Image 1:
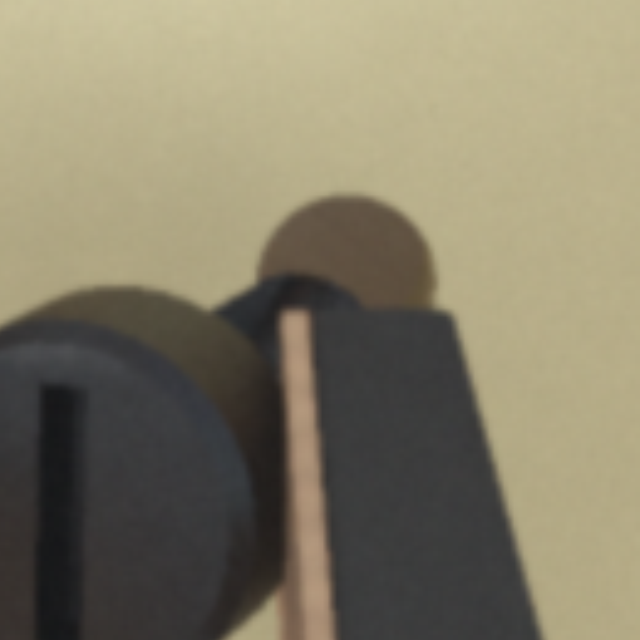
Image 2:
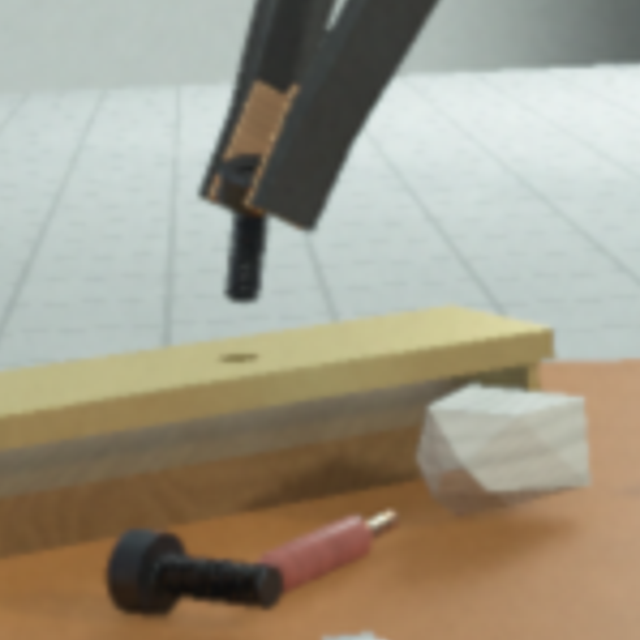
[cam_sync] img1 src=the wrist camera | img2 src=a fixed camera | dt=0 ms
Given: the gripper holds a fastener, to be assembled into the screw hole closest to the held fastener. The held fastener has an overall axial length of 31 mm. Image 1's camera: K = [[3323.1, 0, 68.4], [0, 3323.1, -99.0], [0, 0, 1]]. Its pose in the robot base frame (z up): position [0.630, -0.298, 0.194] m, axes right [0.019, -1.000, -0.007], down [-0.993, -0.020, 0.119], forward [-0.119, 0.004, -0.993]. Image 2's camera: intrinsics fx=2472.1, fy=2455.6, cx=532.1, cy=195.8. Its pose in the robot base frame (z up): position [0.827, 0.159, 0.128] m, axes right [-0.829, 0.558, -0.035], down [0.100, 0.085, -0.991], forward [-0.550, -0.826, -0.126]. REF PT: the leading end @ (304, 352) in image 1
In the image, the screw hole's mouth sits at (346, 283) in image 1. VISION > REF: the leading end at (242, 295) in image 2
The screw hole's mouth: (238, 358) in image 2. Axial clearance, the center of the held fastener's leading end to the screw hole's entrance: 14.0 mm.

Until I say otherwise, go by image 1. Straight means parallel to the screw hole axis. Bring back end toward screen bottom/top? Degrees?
Toward screen bottom, 2°
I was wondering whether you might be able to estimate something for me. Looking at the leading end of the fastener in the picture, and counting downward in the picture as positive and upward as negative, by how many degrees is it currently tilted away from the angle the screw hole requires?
+2°
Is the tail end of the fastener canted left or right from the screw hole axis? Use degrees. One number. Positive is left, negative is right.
21
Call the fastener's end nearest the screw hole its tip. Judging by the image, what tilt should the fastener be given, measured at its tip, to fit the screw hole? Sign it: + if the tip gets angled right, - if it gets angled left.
-21°
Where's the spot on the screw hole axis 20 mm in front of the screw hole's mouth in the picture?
(380, 386)
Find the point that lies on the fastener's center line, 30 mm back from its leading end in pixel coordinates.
(66, 513)
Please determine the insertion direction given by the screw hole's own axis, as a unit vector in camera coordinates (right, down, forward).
[0.01, -0.12, 0.99]
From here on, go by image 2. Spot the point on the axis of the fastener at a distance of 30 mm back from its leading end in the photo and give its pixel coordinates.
(256, 170)
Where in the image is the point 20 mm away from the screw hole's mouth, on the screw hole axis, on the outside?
(233, 266)
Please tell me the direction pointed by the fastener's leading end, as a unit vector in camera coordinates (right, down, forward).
[-0.15, 0.89, 0.43]
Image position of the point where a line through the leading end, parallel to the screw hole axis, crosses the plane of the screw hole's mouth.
(245, 359)
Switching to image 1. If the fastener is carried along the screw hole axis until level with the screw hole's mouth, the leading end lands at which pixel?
(286, 282)
